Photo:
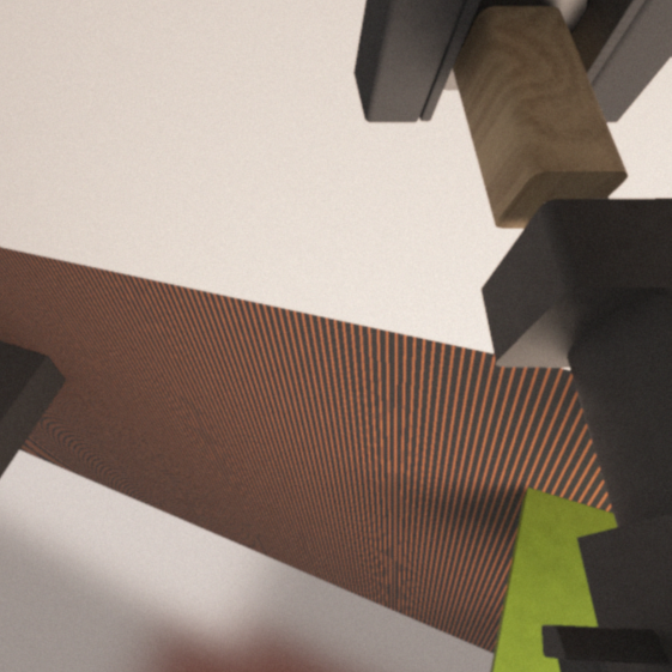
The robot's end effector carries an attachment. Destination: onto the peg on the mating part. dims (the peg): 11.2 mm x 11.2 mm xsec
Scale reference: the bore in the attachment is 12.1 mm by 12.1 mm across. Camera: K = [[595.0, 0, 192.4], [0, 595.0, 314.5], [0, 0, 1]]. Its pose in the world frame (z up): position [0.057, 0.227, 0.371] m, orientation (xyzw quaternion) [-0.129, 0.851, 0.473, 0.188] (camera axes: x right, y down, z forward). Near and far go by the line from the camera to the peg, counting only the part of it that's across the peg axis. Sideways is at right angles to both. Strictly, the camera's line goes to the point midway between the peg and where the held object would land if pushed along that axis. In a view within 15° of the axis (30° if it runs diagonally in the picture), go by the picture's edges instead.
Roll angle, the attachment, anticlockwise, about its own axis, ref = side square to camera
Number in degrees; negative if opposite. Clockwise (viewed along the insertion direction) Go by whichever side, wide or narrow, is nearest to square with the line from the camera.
-34

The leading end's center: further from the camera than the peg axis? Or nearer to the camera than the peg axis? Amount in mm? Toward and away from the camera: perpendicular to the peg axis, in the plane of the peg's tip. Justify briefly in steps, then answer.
Leading end at [594, 249], peg at [557, 201]
Gap along the axis ≈ 6.8 mm
Pushed straight on, it lands at [577, 201]
Its miss has a component of 6.3 px further from the camera
Scale that way ≈ 4.26 px/mm
Offset = 6.3 / 4.26 = 1.5 mm
So: Further, 1.5 mm

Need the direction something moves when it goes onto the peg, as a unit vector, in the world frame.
[0.44, -0.08, -0.89]

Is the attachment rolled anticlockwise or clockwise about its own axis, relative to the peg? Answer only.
Anticlockwise

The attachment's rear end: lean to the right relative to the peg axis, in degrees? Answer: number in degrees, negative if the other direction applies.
-2

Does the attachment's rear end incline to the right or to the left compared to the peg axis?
Left

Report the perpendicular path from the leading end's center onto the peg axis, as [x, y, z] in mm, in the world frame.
[2.1, 0.1, 1.1]

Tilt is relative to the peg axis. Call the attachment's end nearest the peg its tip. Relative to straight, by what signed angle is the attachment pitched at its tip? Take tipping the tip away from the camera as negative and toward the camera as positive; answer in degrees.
-2°
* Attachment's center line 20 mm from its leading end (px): [647, 417]
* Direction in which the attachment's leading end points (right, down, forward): [0.04, -0.89, 0.46]
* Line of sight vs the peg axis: 59°
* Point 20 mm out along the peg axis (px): [609, 355]
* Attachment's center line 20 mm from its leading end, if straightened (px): [654, 418]
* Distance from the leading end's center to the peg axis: 2.4 mm
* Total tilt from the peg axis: 3°
